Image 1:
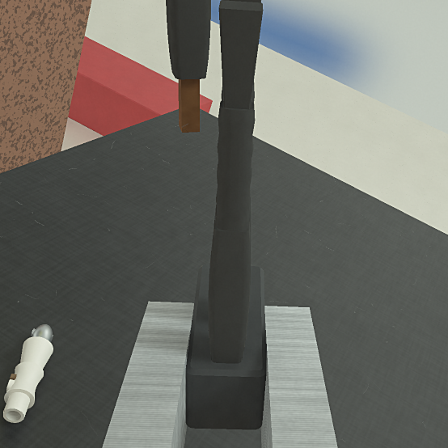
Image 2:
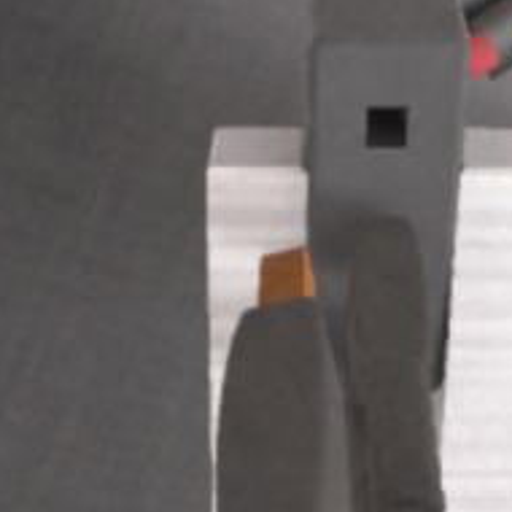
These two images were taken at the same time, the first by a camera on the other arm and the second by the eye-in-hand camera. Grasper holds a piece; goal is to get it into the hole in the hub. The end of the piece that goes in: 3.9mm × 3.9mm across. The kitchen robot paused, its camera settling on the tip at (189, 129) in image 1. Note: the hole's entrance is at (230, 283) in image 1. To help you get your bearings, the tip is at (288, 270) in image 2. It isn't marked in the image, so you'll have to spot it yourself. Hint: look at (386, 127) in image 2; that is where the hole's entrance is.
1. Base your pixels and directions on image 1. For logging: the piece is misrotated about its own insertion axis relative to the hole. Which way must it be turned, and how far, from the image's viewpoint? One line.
clockwise 14 degrees
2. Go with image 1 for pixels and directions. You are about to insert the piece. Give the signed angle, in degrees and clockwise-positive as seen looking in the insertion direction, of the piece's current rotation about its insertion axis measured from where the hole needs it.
-14°
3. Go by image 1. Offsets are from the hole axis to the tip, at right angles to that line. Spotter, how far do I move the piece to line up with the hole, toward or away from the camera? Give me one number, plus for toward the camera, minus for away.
+2.8 mm
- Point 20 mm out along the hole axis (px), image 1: (233, 211)
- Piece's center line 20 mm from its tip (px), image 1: (188, 36)
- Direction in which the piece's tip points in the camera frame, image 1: [-0.06, 0.86, 0.50]
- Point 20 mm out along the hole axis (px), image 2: (397, 206)
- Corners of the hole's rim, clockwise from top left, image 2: (366, 106), (408, 106), (406, 147), (365, 147)
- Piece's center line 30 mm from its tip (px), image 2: (283, 463)
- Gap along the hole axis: 38.6 mm
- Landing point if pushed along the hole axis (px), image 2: (288, 104)
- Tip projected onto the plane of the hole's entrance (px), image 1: (188, 276)
